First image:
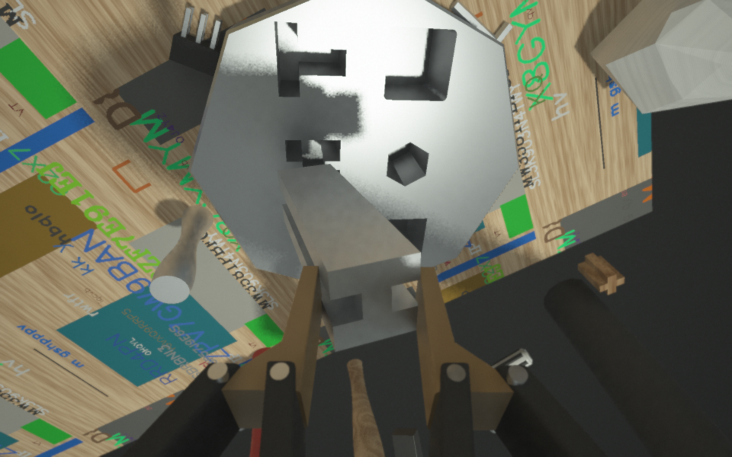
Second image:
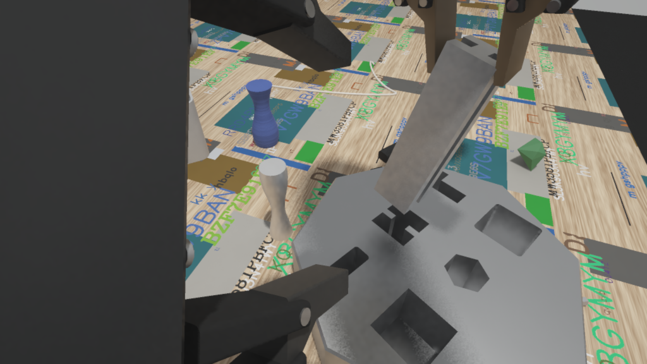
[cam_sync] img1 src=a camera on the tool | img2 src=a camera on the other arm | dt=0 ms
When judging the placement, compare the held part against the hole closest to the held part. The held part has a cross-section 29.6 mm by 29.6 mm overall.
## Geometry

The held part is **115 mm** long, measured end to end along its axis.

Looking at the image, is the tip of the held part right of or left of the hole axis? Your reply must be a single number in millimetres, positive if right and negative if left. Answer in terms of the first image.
-5.4

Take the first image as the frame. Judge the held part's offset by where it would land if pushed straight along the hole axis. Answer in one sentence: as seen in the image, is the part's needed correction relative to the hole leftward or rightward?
Its needed correction is rightward.

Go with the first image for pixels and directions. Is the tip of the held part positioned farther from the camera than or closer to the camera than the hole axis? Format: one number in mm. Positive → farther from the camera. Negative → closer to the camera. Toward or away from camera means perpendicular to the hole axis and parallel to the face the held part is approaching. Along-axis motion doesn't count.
2.2

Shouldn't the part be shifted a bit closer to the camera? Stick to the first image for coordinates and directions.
Yes

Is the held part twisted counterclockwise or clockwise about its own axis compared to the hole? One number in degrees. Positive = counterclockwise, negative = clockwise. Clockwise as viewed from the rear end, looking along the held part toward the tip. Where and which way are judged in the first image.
4

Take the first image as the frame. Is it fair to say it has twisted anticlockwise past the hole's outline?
Yes

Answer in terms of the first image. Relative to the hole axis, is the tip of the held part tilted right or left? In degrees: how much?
left, 10 degrees

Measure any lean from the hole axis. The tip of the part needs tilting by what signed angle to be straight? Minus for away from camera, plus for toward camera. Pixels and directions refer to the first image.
+8°

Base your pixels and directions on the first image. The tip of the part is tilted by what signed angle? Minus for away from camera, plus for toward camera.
-8°

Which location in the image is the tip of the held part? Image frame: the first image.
(307, 192)

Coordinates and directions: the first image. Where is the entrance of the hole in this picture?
(313, 165)

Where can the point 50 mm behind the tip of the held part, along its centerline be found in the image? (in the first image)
(327, 225)

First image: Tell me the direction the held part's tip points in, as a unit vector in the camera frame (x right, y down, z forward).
[-0.33, -0.38, 0.86]

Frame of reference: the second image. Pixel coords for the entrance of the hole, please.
(400, 222)

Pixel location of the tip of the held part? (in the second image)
(399, 193)

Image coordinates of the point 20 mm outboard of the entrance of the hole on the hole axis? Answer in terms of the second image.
(404, 206)

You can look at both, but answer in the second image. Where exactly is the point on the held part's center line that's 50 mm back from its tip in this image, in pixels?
(428, 143)

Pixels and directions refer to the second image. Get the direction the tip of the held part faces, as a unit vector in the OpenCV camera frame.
[-0.23, 0.69, 0.68]

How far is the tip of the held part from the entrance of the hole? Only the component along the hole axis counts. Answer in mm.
31.8 mm

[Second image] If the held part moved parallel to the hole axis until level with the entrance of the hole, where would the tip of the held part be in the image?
(393, 220)

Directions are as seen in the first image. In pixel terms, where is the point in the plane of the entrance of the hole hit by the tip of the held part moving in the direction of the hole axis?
(305, 169)
